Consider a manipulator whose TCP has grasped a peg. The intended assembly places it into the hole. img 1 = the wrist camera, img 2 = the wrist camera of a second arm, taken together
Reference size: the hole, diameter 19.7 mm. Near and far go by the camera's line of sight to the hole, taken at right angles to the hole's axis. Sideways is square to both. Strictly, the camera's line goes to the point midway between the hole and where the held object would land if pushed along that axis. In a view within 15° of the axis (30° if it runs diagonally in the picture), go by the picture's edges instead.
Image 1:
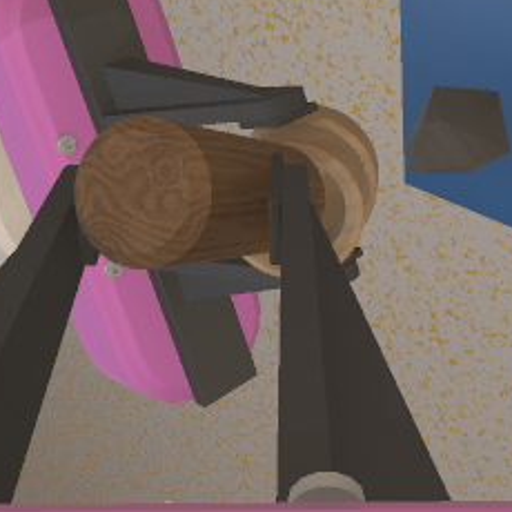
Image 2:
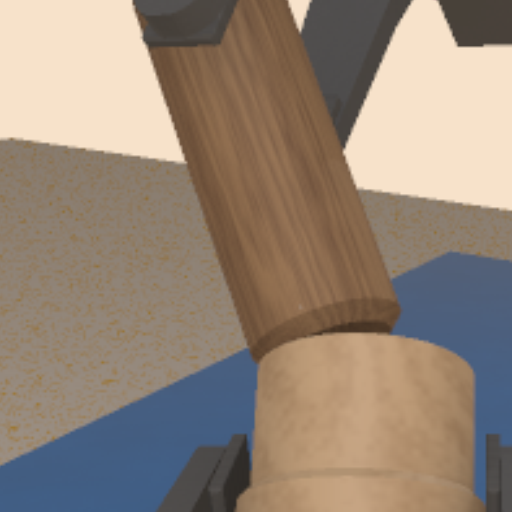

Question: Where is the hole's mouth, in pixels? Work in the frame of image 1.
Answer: (292,213)
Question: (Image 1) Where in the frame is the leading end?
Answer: (277,197)
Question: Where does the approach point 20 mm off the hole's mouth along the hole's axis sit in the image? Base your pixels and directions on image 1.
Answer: (275,252)
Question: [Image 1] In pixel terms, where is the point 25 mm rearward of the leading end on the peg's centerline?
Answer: (223,195)
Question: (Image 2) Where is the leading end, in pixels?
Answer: (332,348)
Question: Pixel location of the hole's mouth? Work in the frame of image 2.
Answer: (367,373)
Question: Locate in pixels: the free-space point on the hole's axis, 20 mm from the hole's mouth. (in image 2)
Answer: (372,228)
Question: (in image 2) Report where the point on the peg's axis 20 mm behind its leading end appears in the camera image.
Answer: (282,206)
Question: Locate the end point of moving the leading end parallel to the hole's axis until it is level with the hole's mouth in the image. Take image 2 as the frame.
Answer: (331,370)
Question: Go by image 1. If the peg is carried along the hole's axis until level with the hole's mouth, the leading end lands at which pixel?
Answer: (279,193)
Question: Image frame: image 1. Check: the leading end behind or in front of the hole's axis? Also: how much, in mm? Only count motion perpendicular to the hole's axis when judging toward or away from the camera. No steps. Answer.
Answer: 2.6 mm in front
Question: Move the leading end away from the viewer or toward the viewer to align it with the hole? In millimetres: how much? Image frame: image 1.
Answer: 2.6 mm away
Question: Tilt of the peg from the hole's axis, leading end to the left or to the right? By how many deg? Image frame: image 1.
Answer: 17 degrees right
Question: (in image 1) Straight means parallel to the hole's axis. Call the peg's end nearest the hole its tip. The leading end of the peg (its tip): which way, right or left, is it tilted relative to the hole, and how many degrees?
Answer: Right, 17°
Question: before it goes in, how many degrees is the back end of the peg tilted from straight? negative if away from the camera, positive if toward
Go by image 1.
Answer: +12°
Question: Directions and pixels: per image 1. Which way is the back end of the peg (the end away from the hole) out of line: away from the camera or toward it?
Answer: Toward it
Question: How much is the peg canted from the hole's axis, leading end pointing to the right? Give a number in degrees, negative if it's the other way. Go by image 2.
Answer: 21
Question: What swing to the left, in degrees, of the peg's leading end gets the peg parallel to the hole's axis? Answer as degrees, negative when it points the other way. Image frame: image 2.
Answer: 21
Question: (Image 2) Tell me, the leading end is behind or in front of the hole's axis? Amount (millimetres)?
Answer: 0.5 mm in front
